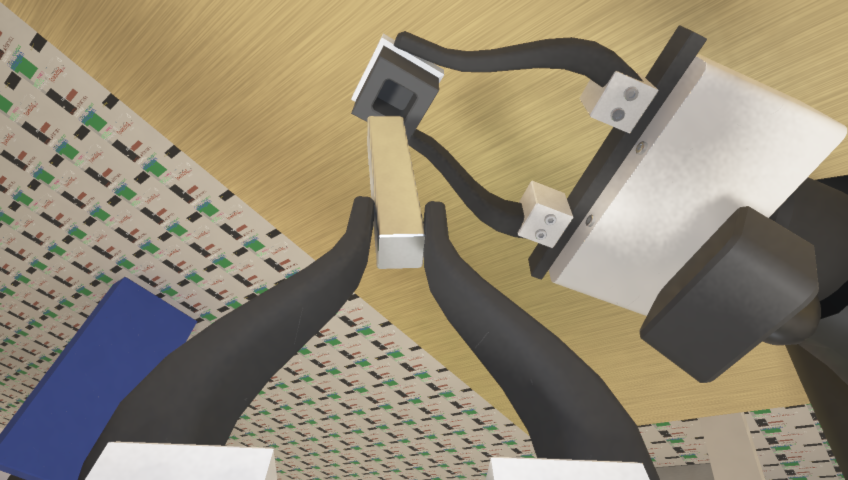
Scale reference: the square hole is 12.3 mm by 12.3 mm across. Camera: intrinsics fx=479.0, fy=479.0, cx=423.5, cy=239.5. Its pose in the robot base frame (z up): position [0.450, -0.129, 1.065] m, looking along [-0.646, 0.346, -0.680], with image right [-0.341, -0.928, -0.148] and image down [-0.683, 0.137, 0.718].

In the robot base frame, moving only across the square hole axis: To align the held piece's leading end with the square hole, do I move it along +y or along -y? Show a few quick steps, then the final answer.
Move right ≈ 1.4 mm, along [-0.53, -0.84, -0.10]
Move farther from the camera ≈ -1.5 mm, along [-0.84, 0.50, 0.20]
y: 1.4 × -0.84 + -1.5 × 0.5 = -1.9 mm
So: -y

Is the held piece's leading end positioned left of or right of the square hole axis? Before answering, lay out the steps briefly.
Tip at [384, 131], square hole at [394, 102]
Gap along the axis ≈ 22.3 mm
Pushed straight in, it lands at [389, 105]
Its miss has a component of 4.0 px left
Scale that way ≈ 2.88 px/mm
Offset = 4.0 / 2.88 = 1.4 mm
So: left

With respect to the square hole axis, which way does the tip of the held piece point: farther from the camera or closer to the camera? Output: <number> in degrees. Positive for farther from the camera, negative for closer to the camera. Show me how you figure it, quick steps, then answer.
Tip at [384, 131]
50 mm back along its center line: [399, 241]
If it were straight, that would be at [368, 221]
The difference has a component of 17.1 px farther from the camera
At about 3.49 px/mm, that's 17.1 / 3.49 = 4.9 mm
Its tail end leans asin(4.9 / 50) = 6° that way, so its tip points closer to the camera
So: -6

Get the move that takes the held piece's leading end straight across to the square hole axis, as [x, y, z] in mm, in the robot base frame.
[0.5, -1.9, -0.4]

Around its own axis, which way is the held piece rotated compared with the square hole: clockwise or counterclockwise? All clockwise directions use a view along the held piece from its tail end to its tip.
counterclockwise

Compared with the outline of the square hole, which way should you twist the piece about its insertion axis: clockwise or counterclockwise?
Twist it clockwise.

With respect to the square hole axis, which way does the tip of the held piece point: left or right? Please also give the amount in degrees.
left, 9 degrees

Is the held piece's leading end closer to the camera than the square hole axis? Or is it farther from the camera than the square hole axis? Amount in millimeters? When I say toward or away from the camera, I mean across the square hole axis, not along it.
farther, 1.5 mm

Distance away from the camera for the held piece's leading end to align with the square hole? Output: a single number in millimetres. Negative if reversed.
-1.5

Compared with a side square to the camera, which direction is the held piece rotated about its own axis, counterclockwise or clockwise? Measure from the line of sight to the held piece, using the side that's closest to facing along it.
clockwise

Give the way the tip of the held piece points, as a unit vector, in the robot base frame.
[0.05, 0.27, -0.96]

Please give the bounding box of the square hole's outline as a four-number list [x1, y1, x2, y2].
[370, 78, 418, 125]

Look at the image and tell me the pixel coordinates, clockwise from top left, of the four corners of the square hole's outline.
[386, 78], [418, 96], [401, 125], [370, 108]

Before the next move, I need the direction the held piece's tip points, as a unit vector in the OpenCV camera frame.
[-0.13, -0.68, 0.72]

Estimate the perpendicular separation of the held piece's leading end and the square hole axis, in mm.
2.0 mm
